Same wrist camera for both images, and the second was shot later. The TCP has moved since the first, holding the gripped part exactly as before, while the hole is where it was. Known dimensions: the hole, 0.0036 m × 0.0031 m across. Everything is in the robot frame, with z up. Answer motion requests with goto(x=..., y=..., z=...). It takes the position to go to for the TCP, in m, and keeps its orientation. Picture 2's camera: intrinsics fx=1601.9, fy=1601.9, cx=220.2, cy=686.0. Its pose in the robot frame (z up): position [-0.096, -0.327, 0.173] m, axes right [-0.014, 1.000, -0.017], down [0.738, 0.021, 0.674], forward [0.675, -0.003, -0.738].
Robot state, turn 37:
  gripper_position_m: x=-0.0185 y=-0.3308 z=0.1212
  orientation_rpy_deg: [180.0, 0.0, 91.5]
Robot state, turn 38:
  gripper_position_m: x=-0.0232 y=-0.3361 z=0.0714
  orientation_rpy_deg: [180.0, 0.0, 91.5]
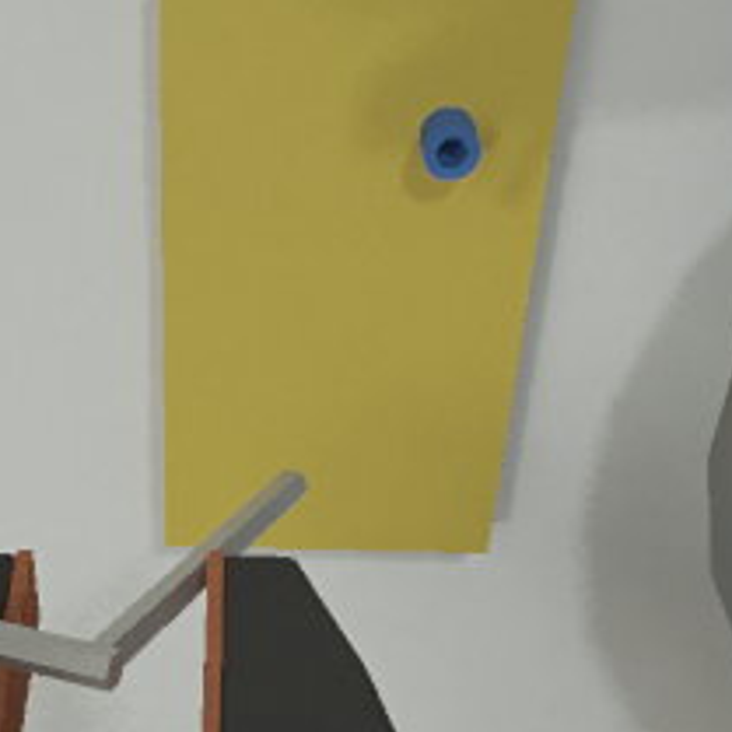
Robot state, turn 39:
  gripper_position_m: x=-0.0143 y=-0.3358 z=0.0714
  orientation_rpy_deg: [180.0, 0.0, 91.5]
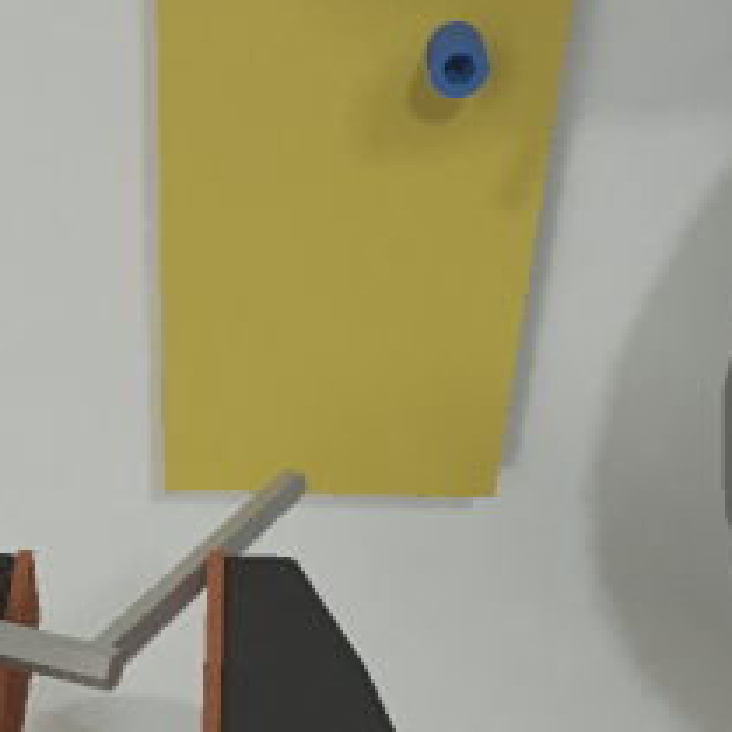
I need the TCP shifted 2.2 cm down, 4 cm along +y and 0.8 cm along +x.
goto(x=-0.0063, y=-0.2958, z=0.0494)
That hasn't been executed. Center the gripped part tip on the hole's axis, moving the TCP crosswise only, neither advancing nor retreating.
goto(x=-0.0376, y=-0.3194, z=0.0714)
